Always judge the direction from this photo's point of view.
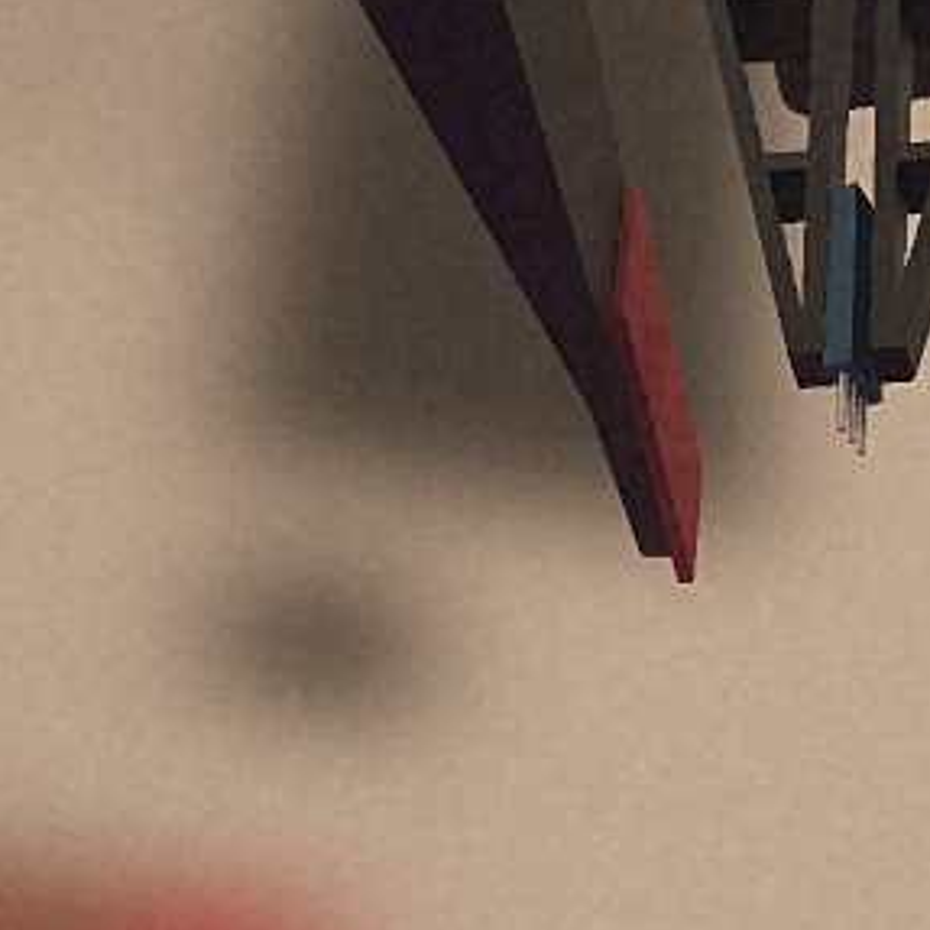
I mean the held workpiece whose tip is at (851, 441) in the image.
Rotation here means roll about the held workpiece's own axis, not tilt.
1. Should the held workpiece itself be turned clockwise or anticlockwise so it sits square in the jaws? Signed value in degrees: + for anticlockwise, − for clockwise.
-16

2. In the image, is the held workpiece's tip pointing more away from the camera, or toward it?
toward
